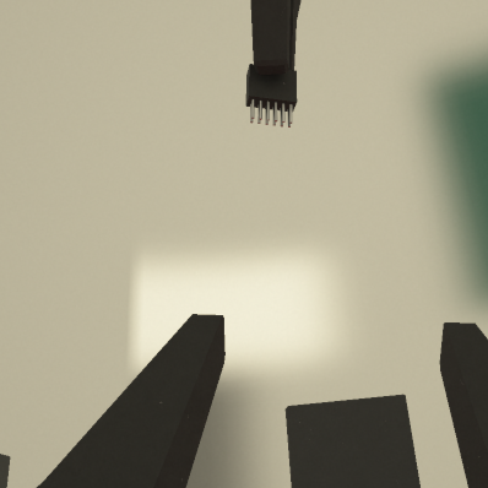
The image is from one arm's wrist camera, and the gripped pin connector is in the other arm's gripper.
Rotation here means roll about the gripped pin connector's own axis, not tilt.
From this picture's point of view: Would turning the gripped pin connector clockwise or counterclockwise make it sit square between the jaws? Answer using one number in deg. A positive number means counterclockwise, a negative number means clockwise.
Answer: +18
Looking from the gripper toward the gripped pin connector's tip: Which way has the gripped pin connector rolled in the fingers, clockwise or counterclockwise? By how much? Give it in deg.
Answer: 18° counterclockwise
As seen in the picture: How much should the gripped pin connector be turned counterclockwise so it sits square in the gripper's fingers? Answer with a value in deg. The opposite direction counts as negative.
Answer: +18
